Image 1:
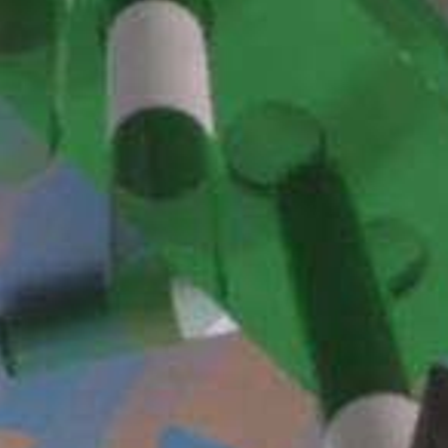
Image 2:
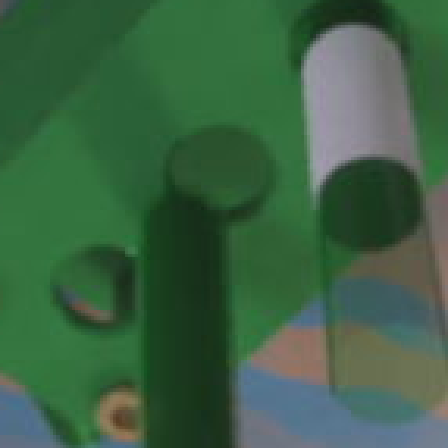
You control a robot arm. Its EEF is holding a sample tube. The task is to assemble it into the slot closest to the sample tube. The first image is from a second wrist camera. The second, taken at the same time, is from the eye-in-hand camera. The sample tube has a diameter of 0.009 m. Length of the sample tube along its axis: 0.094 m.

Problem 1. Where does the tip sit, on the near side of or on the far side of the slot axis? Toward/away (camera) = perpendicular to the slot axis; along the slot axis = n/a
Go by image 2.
Far side
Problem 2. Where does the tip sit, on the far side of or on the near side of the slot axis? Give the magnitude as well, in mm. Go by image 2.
Far side, 4.8 mm
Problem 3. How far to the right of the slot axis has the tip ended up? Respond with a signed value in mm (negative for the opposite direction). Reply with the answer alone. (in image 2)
-3.8
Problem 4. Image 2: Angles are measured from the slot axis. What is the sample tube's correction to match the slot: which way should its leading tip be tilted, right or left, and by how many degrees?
Right, 1.6 degrees
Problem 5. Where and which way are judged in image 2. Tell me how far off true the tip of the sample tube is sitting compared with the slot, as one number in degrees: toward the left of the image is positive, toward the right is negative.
1.6°
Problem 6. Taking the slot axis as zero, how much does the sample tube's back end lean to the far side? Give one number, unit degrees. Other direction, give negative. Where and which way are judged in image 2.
1.4
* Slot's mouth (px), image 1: (271, 149)
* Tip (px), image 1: (311, 189)
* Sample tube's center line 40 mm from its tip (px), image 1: (366, 394)
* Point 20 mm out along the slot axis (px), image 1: (287, 244)
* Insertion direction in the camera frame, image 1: [-0.15, -0.53, 0.84]
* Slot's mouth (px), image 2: (221, 175)
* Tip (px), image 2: (182, 219)
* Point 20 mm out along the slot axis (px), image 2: (222, 288)
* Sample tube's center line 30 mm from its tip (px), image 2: (187, 407)
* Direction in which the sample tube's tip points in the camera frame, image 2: [-0.02, -0.65, 0.76]
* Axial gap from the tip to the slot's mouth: 0.3 mm
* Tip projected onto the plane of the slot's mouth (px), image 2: (182, 218)
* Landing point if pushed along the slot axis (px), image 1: (311, 188)
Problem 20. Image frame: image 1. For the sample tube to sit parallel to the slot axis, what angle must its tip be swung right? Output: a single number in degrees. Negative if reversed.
1.8
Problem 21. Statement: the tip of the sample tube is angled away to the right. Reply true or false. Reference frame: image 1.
false
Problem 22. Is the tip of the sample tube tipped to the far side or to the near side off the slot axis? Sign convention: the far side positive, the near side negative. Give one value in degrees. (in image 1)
1.0
